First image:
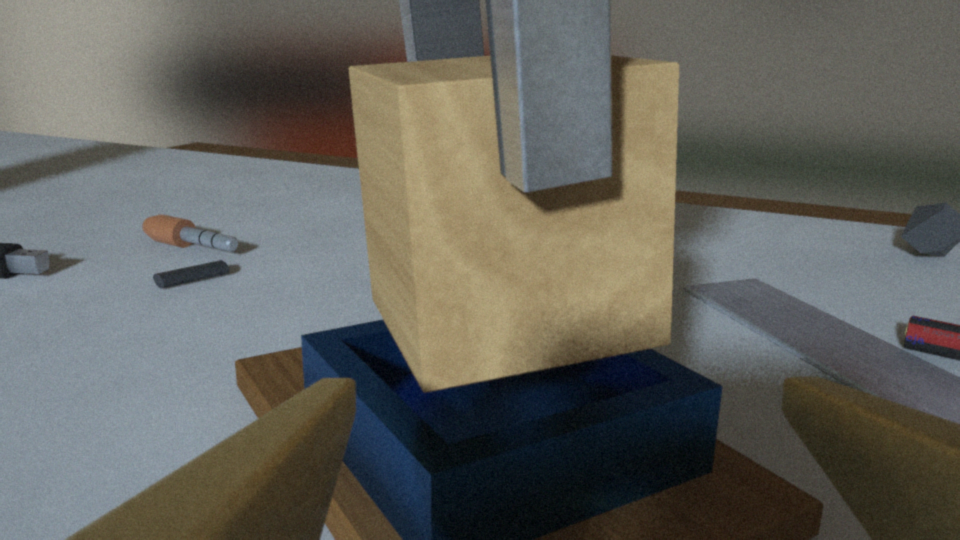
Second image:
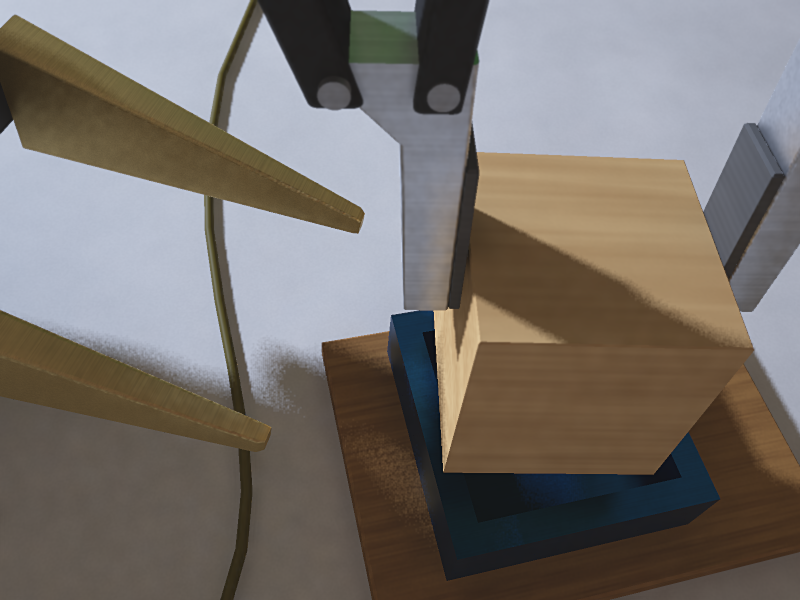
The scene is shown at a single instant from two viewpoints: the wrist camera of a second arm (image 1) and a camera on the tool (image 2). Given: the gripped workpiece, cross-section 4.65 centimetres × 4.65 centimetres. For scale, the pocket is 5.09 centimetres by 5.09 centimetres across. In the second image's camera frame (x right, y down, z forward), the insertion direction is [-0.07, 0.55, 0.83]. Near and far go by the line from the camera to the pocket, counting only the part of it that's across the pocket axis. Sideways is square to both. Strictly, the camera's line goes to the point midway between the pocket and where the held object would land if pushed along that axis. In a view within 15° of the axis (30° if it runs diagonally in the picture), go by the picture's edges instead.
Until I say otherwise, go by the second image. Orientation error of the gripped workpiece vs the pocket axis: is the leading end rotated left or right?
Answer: Right
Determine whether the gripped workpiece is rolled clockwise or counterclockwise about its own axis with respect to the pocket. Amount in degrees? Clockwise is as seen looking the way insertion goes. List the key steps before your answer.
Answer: Across its leading end, its midline runs from [437, 380] to [630, 383]
Matched to the pocket, that would run from [441, 399] to [624, 366]
So it's rolled about 12° clockwise
Final answer: Clockwise, 12°
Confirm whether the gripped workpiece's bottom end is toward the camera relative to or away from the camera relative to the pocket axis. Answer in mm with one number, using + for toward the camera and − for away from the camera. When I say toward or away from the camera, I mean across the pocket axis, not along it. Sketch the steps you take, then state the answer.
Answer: The second image: leading end at [535, 382], pocket at [545, 401]
The first image: leading end at [507, 321], pocket at [498, 358]
Let g be the gap along the axis, d the offset away from the second image's camera, and s the offset to the right in the second image
s ≈ -4.3 mm
In the second image it looks 2.8 mm out along the axis: 0.49 g + 0.87 d + 0.02 s = 2.8
In the first image it looks 7.6 mm out along the axis: 0.91 g + 0.07 d + 0.41 s = 7.6
Solving: g = 10.5 mm, d = -2.6 mm
Final answer: 2.6
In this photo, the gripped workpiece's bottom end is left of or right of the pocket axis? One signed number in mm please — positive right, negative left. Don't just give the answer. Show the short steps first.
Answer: Leading end at [535, 382], pocket at [545, 401]
Gap along the axis ≈ 10.5 mm
Pushed straight in, it lands at [525, 401]
Its miss has a component of 17.8 px left
Scale that way ≈ 4.12 px/mm
Offset = 17.8 / 4.12 = 4.3 mm
Final answer: -4.3
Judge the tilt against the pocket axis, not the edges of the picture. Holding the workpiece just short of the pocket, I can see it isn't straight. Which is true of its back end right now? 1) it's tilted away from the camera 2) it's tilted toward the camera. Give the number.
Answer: 1
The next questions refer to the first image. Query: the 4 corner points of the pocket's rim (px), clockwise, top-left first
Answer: [340, 339], [531, 301], [672, 379], [448, 444]
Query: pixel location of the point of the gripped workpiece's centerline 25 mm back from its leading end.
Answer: [502, 200]
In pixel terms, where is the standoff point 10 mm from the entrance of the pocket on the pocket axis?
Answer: [499, 314]
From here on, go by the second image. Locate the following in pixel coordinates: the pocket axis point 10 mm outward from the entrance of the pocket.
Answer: [555, 383]
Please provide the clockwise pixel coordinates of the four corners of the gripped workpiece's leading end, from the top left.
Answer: [432, 301], [612, 306], [652, 475], [443, 473]
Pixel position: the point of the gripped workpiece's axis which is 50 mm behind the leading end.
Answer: [593, 241]
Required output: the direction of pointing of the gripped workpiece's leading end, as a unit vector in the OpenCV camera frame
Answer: [-0.07, 0.61, 0.79]
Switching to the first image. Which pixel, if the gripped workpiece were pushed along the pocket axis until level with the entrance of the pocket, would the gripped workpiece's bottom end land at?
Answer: [506, 368]
